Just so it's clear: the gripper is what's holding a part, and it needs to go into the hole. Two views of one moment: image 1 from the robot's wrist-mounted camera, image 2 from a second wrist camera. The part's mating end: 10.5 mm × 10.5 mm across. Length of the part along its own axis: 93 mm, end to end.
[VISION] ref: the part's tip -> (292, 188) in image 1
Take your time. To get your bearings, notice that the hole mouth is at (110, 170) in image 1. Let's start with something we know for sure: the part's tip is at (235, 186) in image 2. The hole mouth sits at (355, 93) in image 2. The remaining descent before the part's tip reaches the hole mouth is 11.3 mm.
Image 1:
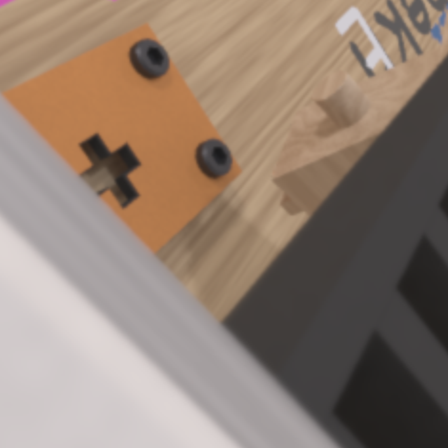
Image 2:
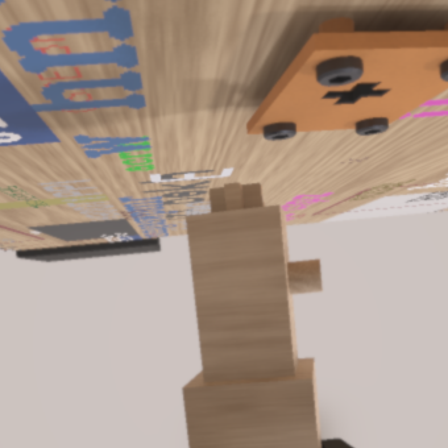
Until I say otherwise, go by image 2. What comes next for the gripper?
Turn the part 19.3 deg clockwise, as seen from its tail end. Move the part 23.6 mm right and 12.1 mm toward the camera. Then guide it straight in.
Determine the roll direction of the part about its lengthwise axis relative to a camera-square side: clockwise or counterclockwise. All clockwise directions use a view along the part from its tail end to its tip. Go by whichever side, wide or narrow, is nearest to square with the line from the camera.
Counterclockwise
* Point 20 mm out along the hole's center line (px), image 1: (216, 122)
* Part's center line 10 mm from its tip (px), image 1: (339, 168)
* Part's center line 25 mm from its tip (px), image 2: (247, 310)
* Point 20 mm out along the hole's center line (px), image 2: (364, 211)
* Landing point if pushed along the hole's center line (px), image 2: (229, 128)
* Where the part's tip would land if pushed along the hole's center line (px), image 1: (239, 210)
